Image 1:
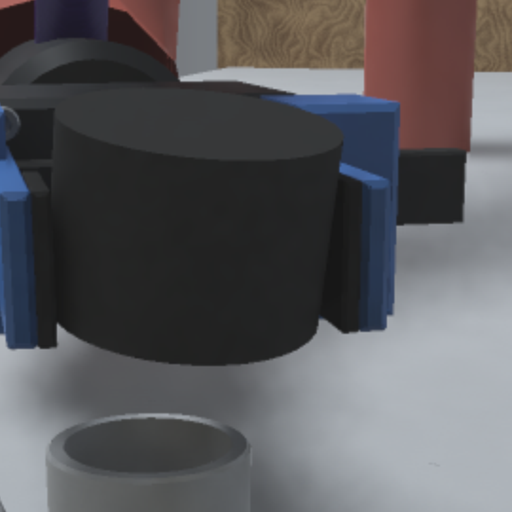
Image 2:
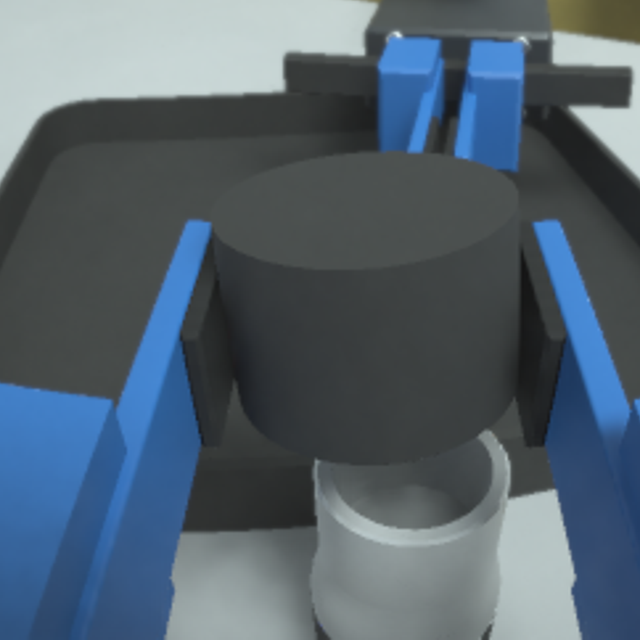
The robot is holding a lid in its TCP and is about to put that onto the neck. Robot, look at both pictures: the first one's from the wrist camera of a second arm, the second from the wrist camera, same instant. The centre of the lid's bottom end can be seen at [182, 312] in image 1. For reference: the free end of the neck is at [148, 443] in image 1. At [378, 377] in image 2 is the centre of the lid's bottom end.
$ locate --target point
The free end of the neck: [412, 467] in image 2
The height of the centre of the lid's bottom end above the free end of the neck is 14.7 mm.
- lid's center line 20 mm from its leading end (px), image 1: [199, 126]
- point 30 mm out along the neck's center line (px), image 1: [142, 169]
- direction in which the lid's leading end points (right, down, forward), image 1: [-0.09, 0.89, 0.44]
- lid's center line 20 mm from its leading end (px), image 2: [364, 205]
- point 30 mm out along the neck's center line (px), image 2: [422, 262]
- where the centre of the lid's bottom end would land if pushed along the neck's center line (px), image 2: [377, 465]
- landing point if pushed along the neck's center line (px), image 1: [184, 442]

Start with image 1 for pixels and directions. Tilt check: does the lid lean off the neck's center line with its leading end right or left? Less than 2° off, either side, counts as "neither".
left

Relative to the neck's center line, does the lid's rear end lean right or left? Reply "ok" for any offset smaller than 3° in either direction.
right

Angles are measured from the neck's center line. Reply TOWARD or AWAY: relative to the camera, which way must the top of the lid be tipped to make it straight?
AWAY

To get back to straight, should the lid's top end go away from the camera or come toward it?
Away
